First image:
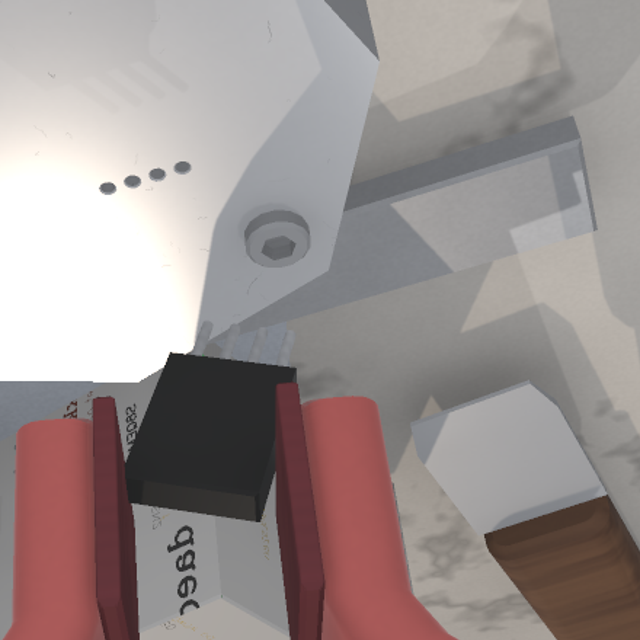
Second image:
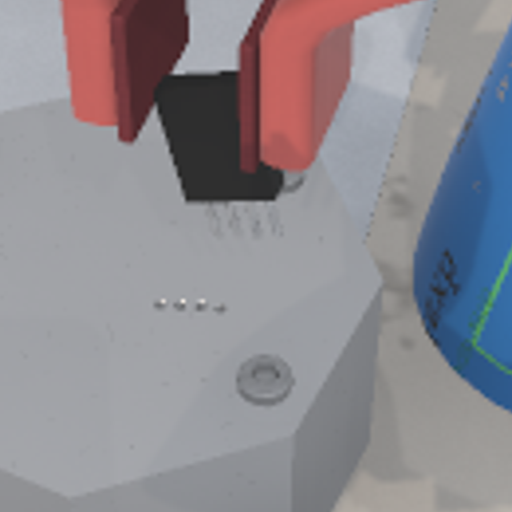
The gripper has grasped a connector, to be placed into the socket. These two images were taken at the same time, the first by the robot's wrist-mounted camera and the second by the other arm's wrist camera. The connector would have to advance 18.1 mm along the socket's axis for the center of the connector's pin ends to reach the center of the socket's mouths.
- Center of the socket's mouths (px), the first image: [145, 178]
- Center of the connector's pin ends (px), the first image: [249, 329]
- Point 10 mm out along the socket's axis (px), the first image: [149, 253]
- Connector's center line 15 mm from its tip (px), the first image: [208, 446]
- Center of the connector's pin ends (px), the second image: [248, 236]
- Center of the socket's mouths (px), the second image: [190, 306]
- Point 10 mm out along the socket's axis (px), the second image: [188, 252]
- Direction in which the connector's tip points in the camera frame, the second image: [0.23, 0.80, 0.55]
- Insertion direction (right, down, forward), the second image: [-0.02, 0.66, 0.75]
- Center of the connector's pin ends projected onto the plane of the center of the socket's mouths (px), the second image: [248, 335]
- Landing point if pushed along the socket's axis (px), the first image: [233, 188]
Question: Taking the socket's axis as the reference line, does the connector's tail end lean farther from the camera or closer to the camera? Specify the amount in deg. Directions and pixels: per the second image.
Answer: 15° farther
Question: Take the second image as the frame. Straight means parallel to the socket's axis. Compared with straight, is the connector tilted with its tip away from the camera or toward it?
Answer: It's tilted with its tip toward the camera.
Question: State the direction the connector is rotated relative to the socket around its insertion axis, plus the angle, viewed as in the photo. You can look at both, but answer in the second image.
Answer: clockwise, 13°
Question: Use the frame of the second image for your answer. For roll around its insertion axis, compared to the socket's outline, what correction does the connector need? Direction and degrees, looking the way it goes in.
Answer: Counterclockwise 13°
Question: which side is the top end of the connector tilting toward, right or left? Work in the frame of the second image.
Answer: left
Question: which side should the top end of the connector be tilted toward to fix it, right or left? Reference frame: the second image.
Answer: right
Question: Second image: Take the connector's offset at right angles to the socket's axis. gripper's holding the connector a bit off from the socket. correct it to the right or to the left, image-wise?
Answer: to the left
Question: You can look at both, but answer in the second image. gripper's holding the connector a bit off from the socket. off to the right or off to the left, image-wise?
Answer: to the right
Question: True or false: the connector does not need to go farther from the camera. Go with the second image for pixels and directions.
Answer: False
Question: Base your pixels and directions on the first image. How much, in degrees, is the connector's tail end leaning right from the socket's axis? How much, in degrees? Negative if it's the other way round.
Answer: -17
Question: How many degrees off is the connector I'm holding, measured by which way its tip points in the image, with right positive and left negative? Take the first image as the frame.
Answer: 17°
